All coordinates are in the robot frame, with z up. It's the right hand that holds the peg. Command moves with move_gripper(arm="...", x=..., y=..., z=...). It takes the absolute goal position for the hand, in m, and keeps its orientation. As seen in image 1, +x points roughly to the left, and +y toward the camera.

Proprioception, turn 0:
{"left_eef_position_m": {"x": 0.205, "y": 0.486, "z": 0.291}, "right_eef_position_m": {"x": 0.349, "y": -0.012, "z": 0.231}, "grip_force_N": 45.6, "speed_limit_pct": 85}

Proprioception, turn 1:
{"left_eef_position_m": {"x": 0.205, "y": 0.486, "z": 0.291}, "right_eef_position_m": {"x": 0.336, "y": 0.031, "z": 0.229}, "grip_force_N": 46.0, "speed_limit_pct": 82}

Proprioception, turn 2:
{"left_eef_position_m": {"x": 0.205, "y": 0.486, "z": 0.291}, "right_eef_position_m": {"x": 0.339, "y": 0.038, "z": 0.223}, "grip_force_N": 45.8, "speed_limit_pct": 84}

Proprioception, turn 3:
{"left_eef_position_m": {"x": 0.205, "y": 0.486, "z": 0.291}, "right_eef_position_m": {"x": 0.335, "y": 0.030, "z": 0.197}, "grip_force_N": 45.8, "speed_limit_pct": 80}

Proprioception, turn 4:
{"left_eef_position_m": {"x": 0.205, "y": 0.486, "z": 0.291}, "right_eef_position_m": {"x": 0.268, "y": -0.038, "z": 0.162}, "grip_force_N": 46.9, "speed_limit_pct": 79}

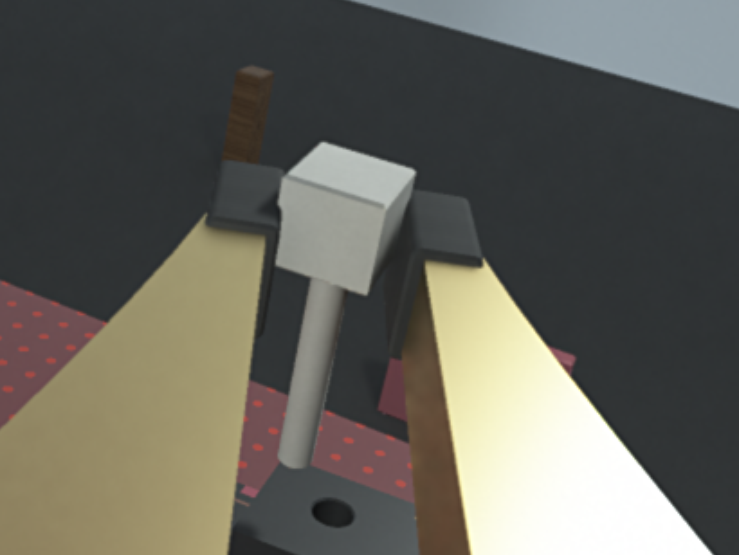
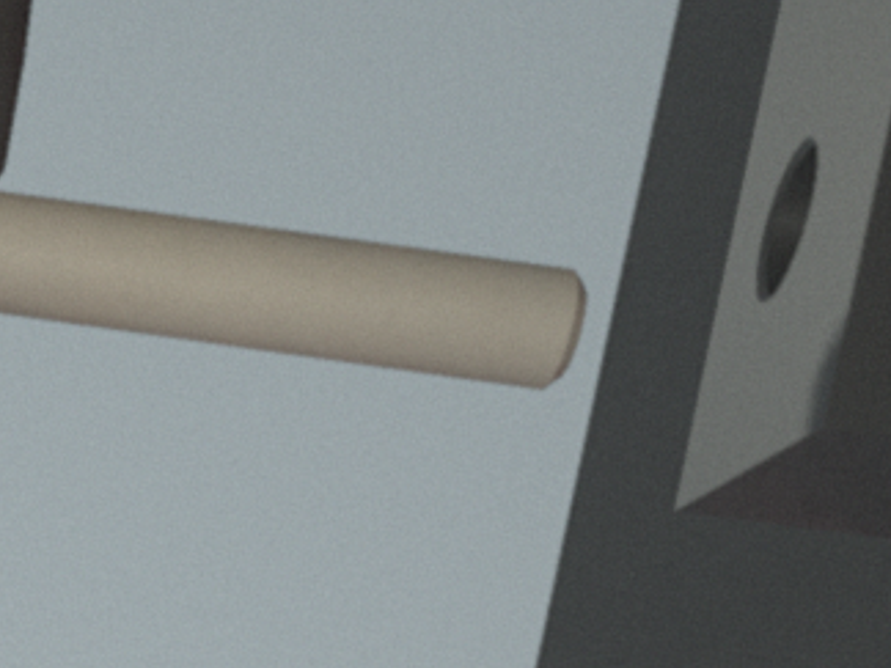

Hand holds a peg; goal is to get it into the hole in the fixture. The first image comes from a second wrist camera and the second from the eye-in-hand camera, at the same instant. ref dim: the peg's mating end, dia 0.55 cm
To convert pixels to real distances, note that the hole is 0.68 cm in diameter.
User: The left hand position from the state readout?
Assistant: {"x": 0.205, "y": 0.486, "z": 0.291}
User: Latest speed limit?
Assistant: 79%
